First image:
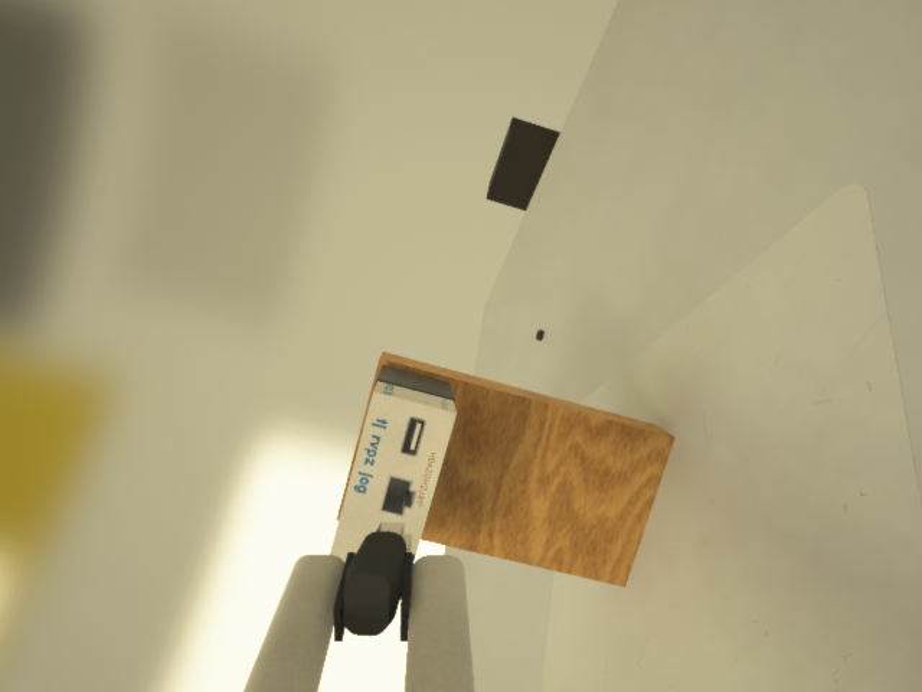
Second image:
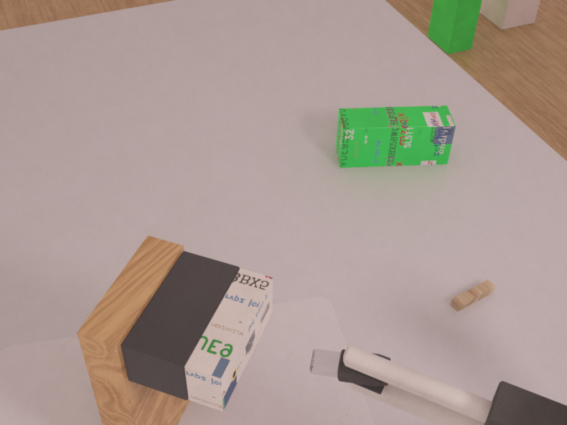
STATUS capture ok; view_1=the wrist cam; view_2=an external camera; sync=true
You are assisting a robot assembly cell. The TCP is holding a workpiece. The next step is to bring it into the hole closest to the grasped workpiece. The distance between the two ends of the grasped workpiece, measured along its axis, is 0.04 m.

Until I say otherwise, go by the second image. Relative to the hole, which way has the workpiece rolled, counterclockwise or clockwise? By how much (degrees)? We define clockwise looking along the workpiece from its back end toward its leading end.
Counterclockwise, 14°
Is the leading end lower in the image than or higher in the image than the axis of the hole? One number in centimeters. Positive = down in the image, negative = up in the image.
0.0
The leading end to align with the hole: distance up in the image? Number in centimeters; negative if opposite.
0.0
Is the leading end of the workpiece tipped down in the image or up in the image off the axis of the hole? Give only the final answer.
Down
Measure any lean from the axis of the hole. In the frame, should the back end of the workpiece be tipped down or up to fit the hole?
down
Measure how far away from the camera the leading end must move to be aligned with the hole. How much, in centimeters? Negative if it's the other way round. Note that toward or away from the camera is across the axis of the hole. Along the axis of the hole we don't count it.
0.0
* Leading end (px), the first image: (392, 542)
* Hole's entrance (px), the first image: (396, 496)
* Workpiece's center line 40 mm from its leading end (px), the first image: (366, 603)
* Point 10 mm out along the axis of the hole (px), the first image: (395, 507)
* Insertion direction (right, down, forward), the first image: [-0.08, -0.14, 0.99]
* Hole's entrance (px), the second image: (250, 342)
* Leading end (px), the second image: (312, 361)
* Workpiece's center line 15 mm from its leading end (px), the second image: (340, 365)
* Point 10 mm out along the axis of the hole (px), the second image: (267, 347)
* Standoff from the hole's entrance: 3.5 cm
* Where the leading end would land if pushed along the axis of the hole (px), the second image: (250, 341)
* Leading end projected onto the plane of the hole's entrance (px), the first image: (396, 495)
